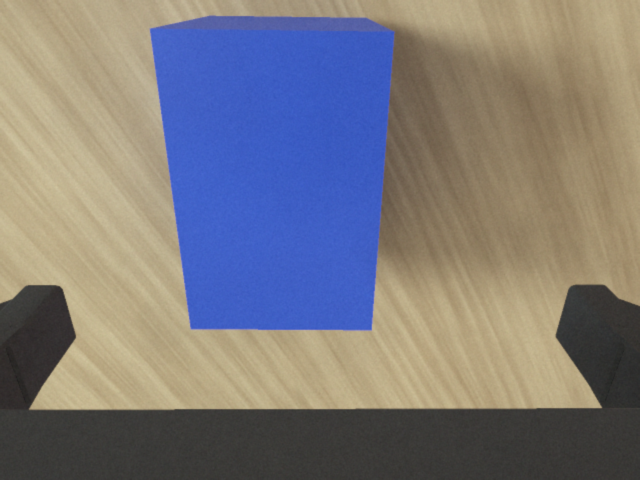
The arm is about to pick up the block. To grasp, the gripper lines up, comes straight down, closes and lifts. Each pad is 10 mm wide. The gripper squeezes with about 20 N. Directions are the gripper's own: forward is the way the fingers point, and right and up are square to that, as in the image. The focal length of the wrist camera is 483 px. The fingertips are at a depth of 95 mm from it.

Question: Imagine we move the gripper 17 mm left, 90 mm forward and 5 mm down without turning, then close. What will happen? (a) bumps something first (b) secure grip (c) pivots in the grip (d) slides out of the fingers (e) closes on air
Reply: b

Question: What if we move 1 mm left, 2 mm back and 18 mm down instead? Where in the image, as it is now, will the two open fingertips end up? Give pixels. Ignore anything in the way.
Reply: (84, 386) and (541, 385)

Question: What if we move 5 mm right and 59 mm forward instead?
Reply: (176, 197) and (490, 197)

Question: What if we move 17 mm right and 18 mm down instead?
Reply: (172, 381) and (622, 380)

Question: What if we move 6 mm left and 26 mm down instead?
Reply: (71, 408) and (507, 407)

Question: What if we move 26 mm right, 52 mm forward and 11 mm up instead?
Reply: (238, 170) and (579, 171)

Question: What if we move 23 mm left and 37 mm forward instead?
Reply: (46, 229) and (410, 229)

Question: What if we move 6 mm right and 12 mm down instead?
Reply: (115, 361) and (576, 360)
